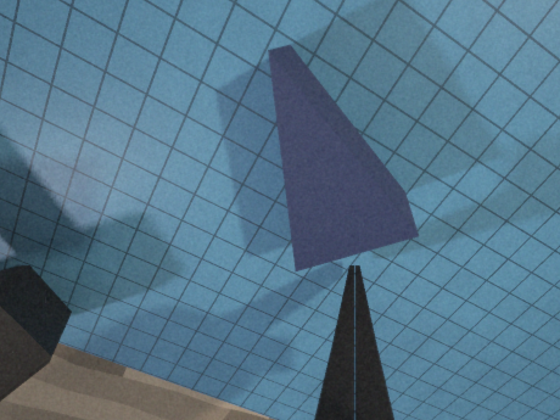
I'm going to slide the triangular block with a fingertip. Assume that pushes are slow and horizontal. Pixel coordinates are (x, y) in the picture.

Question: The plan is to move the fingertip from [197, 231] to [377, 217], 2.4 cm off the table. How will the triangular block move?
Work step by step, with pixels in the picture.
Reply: In the picture, it goes mostly right.
The center of mass is at [334, 176]. Projected to the push's height, it's at [333, 185].
The push's line passes below the center of mass.
Pushing right, below the center of mass, turns it counterclockwise.
Answer: It slides, and turns counterclockwise by about 50° (seen from above).
